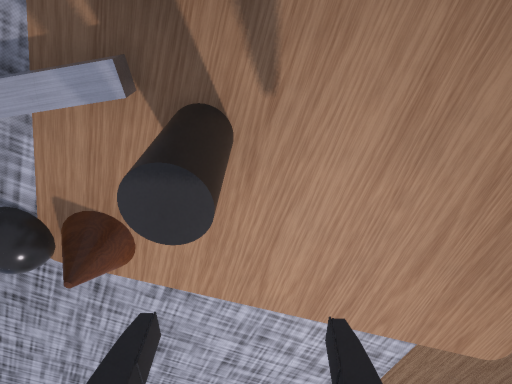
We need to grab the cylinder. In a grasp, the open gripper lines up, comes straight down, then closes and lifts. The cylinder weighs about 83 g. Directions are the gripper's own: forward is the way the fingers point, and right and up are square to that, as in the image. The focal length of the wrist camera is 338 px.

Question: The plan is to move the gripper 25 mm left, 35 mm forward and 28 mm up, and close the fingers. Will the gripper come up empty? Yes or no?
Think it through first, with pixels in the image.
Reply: Open fingertips: (121, 223) and (270, 226)
Their height above the table: 58 mm
Way in: clear.
The fingers overlap it by 21 mm from their tips.
They meet a corner or a slope.
That's too steep for friction to hold.
Answer: Yes
